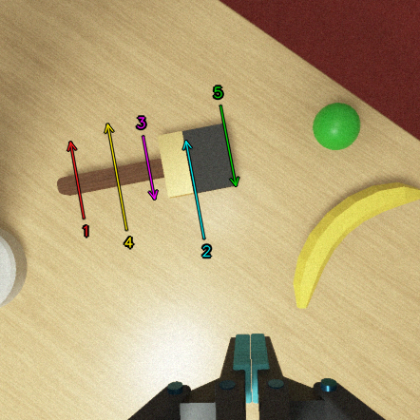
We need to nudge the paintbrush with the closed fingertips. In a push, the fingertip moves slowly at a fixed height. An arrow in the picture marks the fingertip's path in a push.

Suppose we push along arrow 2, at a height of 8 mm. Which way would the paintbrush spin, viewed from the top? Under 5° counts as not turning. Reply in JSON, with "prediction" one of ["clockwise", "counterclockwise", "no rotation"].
{"prediction": "counterclockwise"}
